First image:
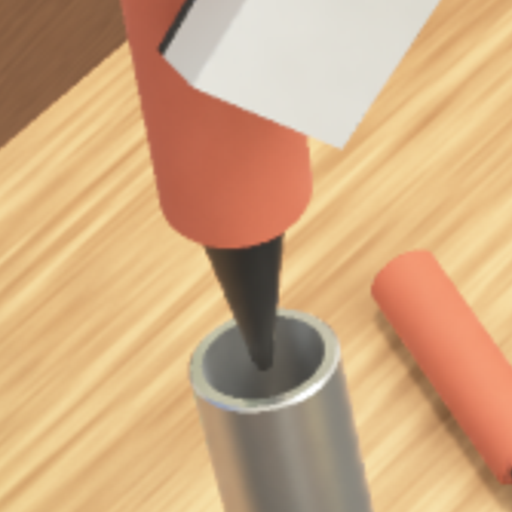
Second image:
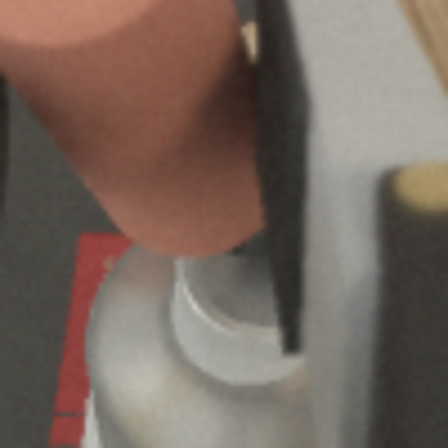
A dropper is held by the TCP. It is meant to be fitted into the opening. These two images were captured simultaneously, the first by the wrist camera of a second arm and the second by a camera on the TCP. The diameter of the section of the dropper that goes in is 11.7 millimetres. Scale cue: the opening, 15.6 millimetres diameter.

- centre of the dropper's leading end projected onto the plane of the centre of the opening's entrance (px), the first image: [266, 377]
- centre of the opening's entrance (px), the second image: [266, 260]
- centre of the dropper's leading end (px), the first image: [263, 363]
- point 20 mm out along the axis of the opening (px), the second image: [280, 216]
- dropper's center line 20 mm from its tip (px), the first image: [245, 253]
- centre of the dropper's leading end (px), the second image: [234, 245]
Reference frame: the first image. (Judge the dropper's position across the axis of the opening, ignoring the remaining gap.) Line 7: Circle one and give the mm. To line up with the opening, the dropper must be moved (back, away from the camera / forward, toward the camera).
Back, away from the camera, 3.8 mm
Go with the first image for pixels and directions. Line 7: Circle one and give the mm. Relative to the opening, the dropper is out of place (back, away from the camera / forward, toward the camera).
Forward, toward the camera, 3.8 mm
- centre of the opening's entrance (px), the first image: [263, 357]
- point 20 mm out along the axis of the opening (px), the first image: [233, 231]
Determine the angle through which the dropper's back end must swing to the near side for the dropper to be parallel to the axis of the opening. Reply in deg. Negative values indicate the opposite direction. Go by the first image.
-10
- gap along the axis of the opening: 2.2 mm
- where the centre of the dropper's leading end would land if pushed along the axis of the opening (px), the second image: [233, 249]
